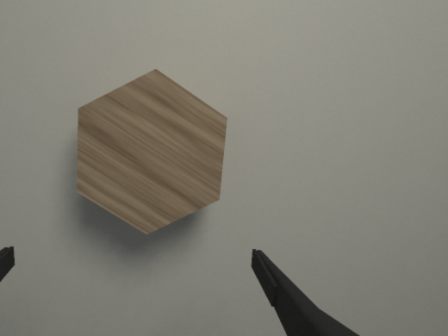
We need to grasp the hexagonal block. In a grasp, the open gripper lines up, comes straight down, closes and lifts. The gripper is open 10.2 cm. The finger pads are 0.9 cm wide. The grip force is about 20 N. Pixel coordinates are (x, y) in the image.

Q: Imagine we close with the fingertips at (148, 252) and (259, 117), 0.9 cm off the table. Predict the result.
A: It slips out as the fingers close.
